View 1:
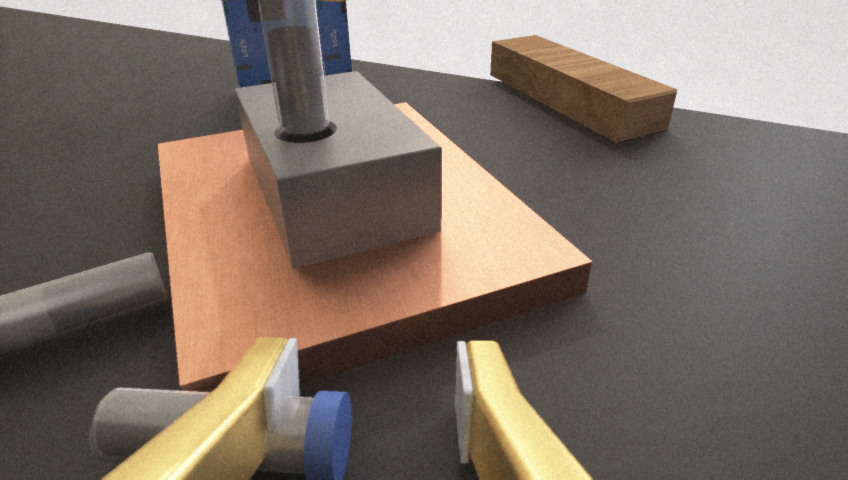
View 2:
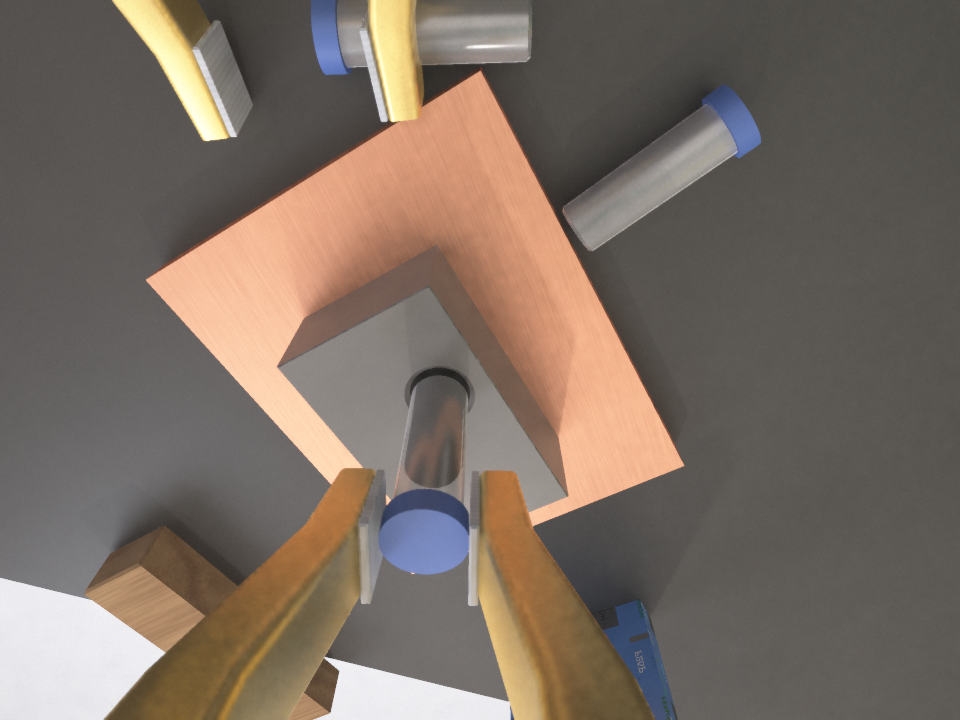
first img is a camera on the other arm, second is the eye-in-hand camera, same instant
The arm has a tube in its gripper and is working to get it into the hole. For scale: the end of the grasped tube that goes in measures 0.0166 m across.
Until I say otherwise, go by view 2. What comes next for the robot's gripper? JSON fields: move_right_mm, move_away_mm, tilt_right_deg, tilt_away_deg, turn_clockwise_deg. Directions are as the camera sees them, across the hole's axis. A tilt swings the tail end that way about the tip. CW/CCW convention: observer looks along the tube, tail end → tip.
{"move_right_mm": -0.1, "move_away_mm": 0.3, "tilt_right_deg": 0, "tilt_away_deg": 0, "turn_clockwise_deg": 0}
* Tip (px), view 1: (304, 126)
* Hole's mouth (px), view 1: (305, 130)
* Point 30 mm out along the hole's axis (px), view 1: (292, 38)
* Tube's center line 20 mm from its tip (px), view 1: (296, 67)
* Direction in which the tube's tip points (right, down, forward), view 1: [0.01, 0.83, 0.56]
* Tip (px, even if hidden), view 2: (439, 397)
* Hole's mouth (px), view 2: (439, 395)
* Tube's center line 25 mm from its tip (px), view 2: (434, 451)
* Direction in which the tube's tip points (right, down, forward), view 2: [0.01, -0.51, 0.86]
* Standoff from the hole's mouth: 1 mm
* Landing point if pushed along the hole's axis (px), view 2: (440, 395)
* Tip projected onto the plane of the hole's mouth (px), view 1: (305, 130)
